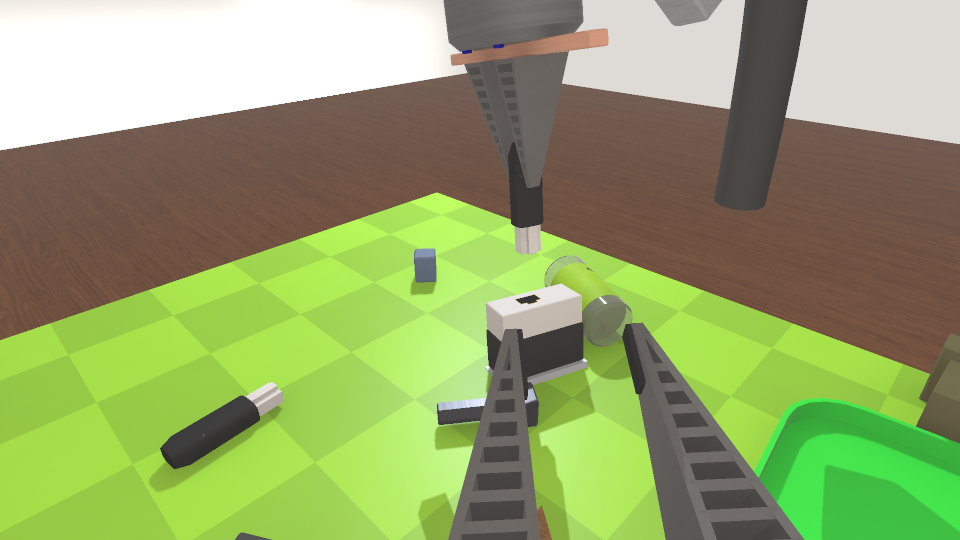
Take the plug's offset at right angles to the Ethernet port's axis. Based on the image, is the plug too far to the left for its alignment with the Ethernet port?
No
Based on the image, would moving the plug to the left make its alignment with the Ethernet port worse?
No
